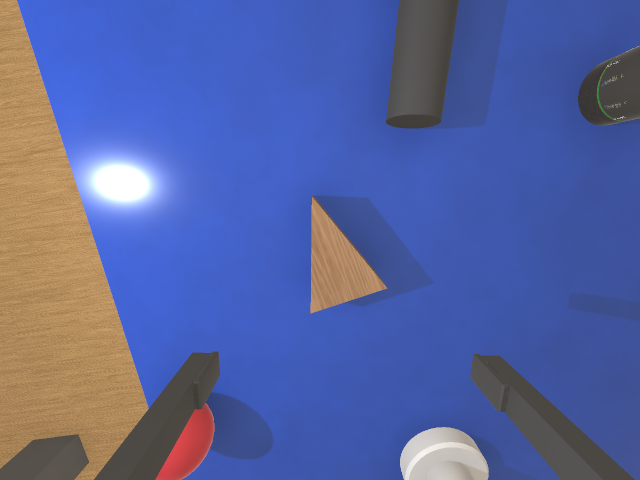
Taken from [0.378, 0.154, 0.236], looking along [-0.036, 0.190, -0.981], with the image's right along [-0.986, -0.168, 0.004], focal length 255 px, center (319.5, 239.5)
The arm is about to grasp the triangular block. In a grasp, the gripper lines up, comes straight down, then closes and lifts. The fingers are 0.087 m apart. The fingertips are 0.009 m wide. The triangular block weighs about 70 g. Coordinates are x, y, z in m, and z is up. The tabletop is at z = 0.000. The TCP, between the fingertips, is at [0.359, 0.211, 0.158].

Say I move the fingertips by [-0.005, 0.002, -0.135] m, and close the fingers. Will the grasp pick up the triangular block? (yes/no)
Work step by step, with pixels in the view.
Open fingertips: [285, 262] and [385, 263]
Their height above the table: 0.023 m
Way in: clear.
The fingers overlap it by 0.015 m from their tips.
Width at the pads: 0.049 m
Once gripped, the pads press on it about 20° from head-on.
Weight: about 70 g
Center of mass: [335, 261], 0.004 m horizontally from the middle of where it's gripped
The pads can hold that.
Answer: yes
